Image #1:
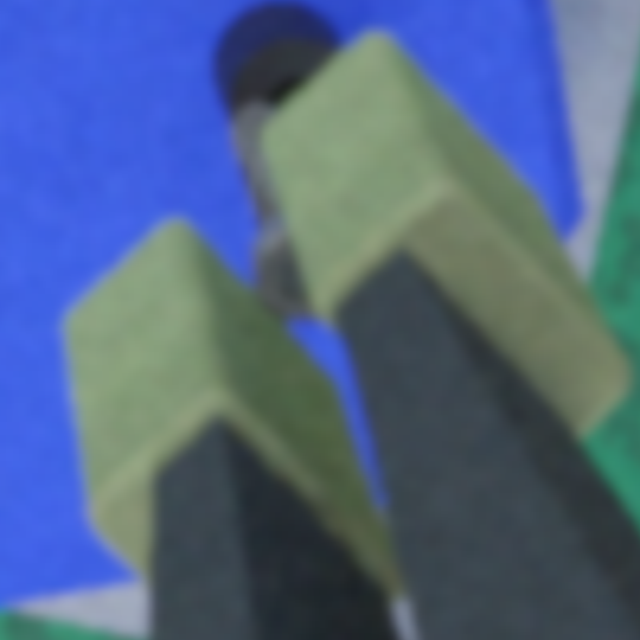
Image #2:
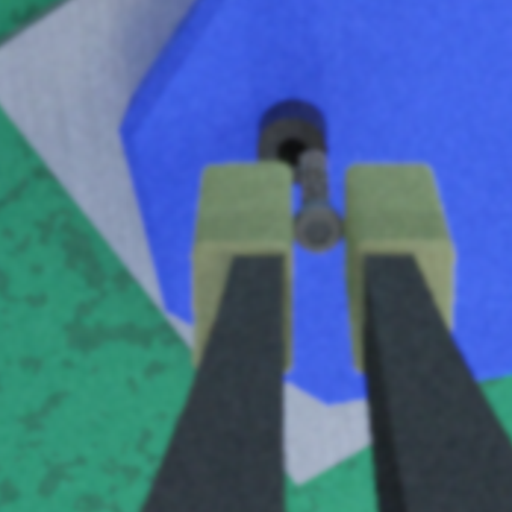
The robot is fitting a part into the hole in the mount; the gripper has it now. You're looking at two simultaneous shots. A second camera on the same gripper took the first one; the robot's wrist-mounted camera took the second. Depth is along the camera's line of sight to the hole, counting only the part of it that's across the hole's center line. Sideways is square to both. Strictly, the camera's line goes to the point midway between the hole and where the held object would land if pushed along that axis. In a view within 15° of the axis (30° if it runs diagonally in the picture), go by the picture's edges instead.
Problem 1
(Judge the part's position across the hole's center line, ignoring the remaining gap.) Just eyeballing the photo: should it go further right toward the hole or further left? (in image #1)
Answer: It should go further right.

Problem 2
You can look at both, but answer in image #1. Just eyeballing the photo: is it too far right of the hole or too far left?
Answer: It's too far left.
